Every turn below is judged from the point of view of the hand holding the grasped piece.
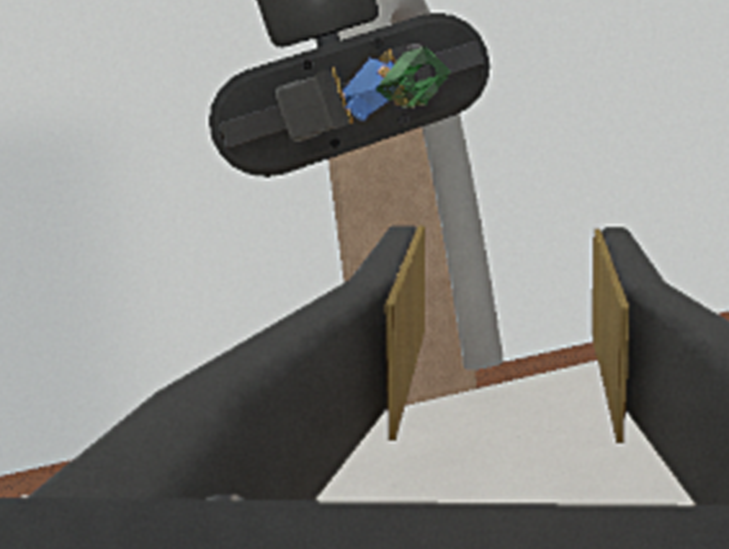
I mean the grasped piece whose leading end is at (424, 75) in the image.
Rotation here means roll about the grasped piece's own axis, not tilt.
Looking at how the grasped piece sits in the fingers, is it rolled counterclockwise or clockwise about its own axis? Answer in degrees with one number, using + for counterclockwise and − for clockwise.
-30.7
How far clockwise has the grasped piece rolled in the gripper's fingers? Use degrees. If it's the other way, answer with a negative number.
+30.7
